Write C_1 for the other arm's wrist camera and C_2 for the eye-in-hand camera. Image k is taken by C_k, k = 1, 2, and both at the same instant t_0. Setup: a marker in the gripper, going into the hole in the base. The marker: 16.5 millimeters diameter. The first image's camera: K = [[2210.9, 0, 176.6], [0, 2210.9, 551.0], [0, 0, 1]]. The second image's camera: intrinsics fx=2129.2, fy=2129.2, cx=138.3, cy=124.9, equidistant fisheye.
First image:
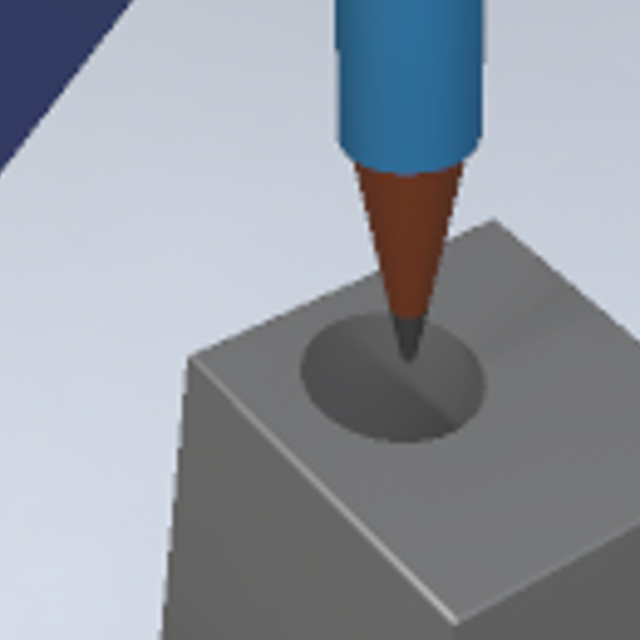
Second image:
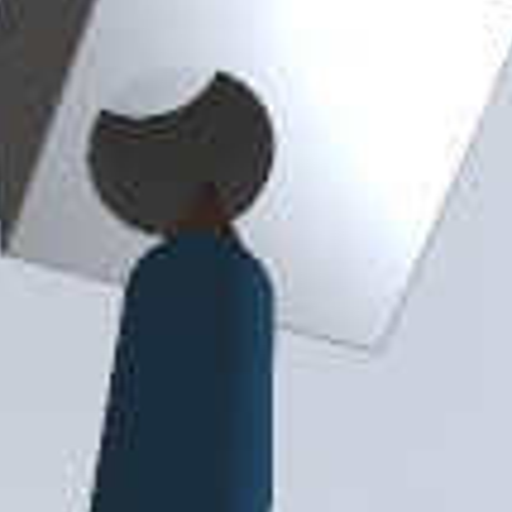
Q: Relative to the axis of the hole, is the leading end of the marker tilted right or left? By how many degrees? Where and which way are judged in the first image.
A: Right, 9°

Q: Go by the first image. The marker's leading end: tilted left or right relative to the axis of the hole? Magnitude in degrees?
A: Right, 9°

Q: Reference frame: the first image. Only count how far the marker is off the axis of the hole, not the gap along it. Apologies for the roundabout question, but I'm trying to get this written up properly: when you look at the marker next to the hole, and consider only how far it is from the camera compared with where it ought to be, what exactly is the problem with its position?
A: It's too close to the camera

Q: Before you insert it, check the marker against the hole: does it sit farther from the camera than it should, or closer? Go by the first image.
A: Closer

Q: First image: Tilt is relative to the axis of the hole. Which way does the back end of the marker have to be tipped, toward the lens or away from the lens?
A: Toward the lens
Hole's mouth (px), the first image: (393, 376)
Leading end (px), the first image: (408, 358)
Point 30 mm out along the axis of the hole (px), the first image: (428, 191)
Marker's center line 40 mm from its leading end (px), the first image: (409, 71)
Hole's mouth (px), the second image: (181, 153)
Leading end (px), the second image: (209, 188)
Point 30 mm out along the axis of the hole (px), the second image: (217, 259)
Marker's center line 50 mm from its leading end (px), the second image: (192, 380)
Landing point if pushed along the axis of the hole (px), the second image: (201, 168)
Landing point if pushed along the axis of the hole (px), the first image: (401, 394)

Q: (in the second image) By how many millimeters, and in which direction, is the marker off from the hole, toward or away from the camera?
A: 2.9 mm away from the camera

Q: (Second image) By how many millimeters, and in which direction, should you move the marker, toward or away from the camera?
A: 2.9 mm toward the camera
